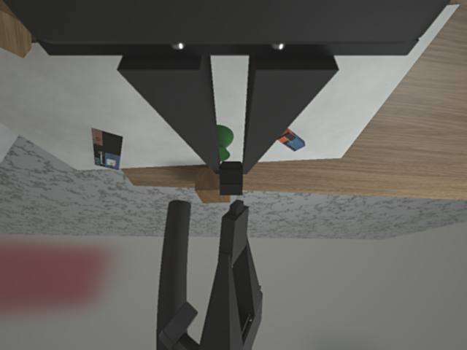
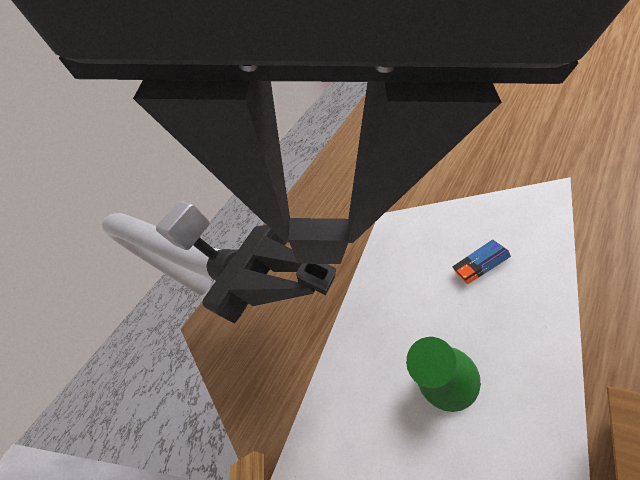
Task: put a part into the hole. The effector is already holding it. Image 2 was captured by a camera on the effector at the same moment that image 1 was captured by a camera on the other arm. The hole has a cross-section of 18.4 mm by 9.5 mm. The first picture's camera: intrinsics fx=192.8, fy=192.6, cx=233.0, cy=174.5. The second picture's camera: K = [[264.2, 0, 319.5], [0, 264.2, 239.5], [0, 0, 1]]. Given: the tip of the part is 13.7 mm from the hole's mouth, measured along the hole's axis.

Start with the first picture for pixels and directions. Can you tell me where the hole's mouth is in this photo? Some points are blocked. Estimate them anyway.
[231, 189]
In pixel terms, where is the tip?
[236, 203]
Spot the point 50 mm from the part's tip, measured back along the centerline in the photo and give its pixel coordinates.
[233, 247]
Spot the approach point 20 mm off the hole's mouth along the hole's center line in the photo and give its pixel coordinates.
[231, 209]
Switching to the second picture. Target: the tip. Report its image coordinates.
[319, 259]
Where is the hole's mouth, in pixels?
[316, 270]
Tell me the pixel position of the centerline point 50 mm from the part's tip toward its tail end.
[318, 233]
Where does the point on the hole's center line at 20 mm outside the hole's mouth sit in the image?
[315, 261]
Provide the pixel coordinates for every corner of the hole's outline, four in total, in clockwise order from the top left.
[309, 261], [328, 270], [323, 280], [304, 270]
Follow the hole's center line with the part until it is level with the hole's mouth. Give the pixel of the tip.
[319, 265]
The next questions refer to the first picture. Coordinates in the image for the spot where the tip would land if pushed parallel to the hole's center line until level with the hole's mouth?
[237, 189]
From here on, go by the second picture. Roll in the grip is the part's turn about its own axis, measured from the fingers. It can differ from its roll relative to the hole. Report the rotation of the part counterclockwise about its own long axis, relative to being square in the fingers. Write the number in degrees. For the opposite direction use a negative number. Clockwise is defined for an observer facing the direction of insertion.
0
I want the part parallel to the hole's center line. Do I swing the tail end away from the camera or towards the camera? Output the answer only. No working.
away
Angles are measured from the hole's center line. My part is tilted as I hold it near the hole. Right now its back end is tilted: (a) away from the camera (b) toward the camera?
b
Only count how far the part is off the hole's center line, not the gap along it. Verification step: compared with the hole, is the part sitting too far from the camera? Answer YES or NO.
YES
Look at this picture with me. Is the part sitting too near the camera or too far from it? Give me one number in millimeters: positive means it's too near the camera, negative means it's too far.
-4.5 mm
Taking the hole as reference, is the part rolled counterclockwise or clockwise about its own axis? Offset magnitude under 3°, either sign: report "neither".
counterclockwise
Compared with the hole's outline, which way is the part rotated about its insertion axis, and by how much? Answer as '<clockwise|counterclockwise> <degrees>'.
counterclockwise 26
